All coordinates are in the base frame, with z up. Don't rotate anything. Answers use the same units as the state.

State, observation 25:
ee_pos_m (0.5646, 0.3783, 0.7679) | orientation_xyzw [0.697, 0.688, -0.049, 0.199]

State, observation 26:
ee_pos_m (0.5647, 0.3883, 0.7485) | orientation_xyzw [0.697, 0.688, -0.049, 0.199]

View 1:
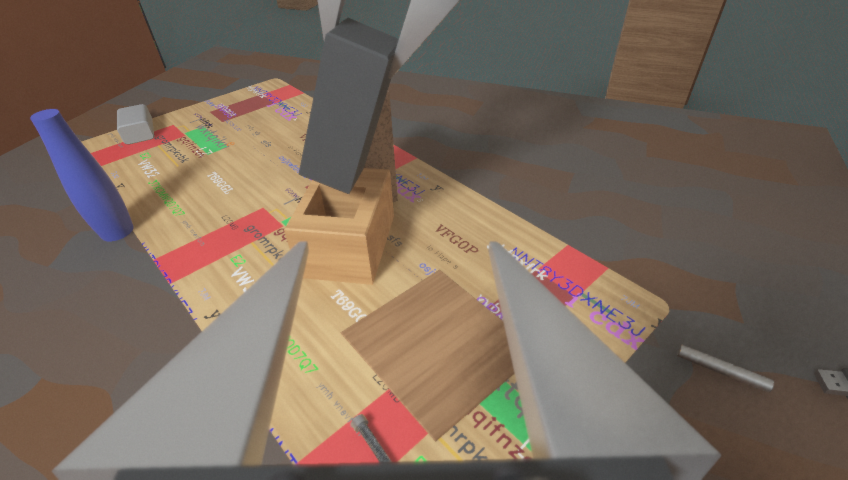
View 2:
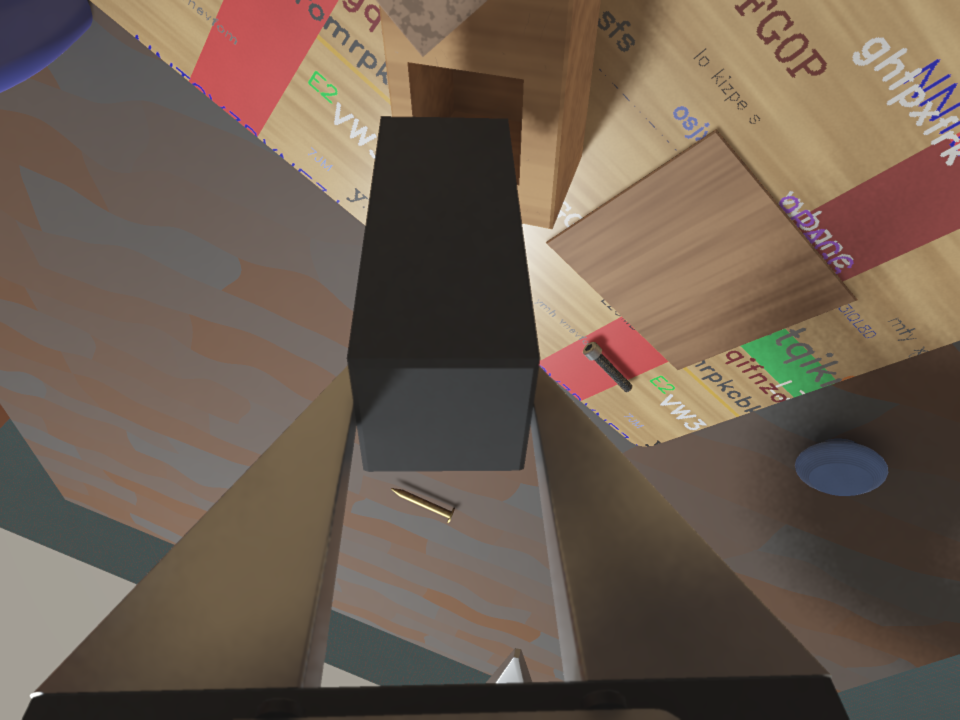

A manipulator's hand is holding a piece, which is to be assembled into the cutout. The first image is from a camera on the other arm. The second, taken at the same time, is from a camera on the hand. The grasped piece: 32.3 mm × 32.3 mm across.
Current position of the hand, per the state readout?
(0.5647, 0.3883, 0.7485)

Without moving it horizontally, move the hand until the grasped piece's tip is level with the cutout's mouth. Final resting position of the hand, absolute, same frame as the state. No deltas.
(0.5647, 0.3883, 0.7260)

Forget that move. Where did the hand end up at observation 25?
(0.5646, 0.3783, 0.7679)
